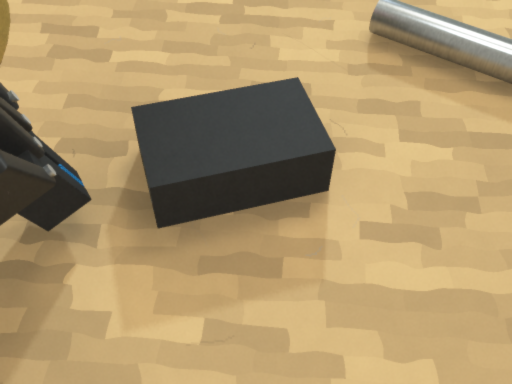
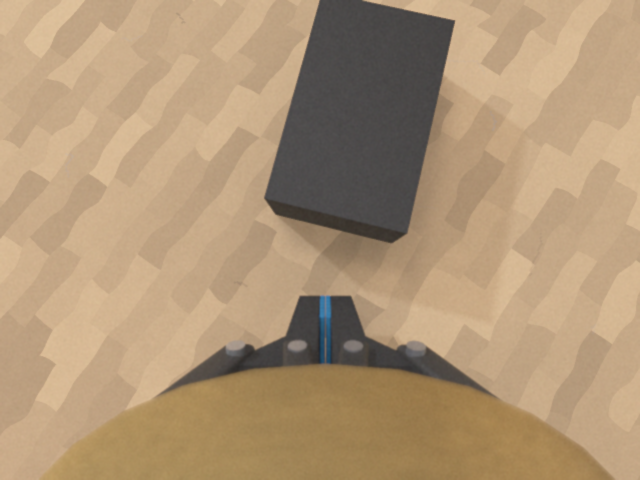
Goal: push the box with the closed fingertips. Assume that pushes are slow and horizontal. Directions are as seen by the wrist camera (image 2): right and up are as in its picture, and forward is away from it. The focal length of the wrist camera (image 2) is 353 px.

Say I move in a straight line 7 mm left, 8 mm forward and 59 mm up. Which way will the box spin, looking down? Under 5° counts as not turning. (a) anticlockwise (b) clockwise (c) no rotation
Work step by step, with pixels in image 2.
The push goes from [325, 323] to [307, 164].
In image 2, it goes mostly up.
The center of mass is at [358, 124]. Projected to the push's height, it's at [357, 129].
The push's line passes left of the center of mass.
Pushing up, left of the center of mass, turns it clockwise.
Answer: b
